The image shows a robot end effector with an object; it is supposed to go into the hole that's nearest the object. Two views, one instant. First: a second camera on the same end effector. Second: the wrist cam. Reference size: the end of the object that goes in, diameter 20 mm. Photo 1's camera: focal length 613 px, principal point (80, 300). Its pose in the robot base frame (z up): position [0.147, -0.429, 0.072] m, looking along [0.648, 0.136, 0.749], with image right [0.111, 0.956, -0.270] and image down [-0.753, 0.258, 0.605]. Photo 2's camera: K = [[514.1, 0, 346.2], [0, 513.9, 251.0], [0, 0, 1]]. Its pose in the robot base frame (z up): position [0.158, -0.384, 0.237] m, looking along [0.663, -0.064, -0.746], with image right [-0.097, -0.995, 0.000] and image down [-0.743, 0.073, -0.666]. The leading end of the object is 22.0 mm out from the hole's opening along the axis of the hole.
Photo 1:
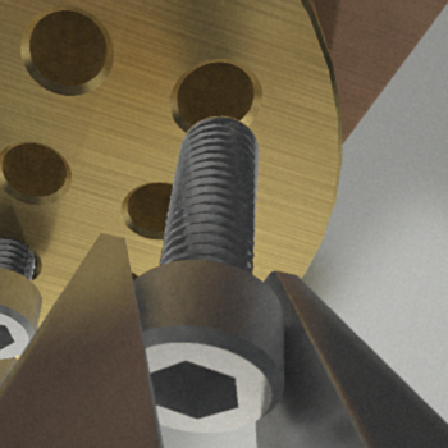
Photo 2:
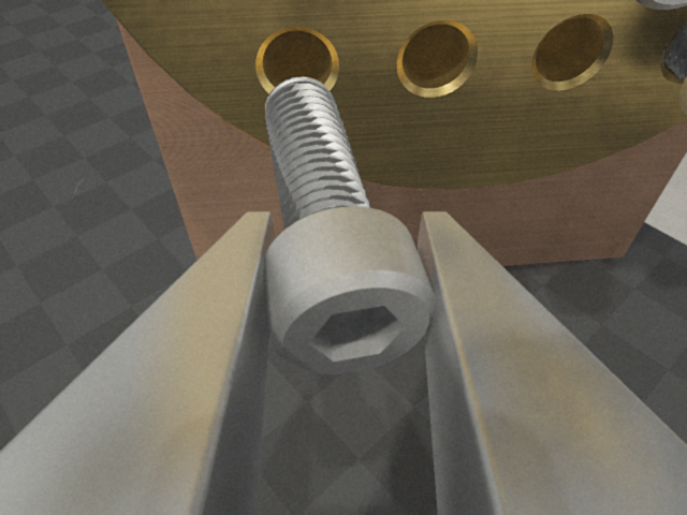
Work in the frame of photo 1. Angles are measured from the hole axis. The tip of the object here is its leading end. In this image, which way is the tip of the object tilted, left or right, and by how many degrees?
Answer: Right, 5.4 degrees
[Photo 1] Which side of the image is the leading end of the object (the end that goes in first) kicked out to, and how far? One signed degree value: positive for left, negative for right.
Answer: -5.4°
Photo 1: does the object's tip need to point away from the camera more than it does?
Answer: no
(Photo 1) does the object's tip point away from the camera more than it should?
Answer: yes
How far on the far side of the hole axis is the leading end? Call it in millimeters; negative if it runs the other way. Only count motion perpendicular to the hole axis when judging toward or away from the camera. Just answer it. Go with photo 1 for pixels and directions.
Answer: +0.1
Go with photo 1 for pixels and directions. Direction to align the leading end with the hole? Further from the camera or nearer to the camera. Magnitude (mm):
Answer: Nearer, 0.1 mm
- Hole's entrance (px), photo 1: (215, 101)
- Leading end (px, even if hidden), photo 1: (218, 148)
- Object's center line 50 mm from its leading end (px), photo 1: (203, 287)
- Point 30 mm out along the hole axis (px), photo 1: (219, 167)
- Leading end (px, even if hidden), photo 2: (299, 108)
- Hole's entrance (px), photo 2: (297, 67)
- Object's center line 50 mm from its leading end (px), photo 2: (332, 234)
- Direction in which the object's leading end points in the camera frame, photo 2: [-0.20, -0.73, 0.66]
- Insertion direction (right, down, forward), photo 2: [-0.10, -0.74, 0.66]
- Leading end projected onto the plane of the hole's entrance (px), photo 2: (297, 68)
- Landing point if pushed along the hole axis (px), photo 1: (216, 102)
